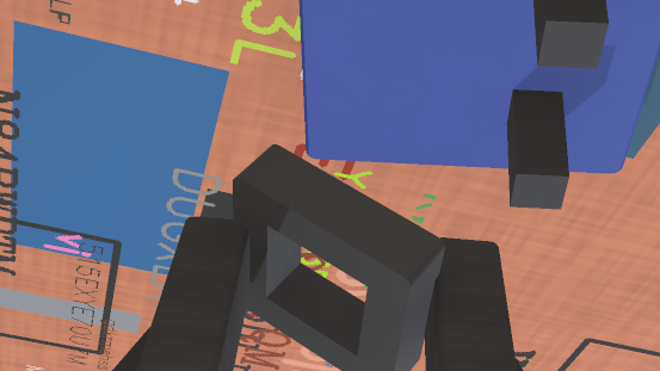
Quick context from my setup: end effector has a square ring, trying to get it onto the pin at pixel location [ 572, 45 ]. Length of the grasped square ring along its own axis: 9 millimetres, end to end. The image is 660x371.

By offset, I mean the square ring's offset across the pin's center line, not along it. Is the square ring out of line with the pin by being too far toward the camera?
No

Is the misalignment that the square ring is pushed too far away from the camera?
Yes
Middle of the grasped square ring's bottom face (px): (348, 255)
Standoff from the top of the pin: 42 mm

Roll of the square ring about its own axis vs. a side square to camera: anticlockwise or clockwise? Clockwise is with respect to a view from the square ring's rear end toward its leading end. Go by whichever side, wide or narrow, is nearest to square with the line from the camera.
Anticlockwise
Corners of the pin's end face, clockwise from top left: (546, 20), (608, 23), (597, 68), (537, 66)

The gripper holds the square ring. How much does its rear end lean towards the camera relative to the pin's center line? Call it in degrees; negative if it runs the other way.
+8

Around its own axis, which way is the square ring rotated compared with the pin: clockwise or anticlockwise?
Clockwise
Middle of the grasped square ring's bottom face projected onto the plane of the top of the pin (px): (364, 64)
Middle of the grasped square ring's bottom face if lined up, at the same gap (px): (590, 241)
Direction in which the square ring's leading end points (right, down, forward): [0.58, -0.59, 0.56]
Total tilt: 32 degrees
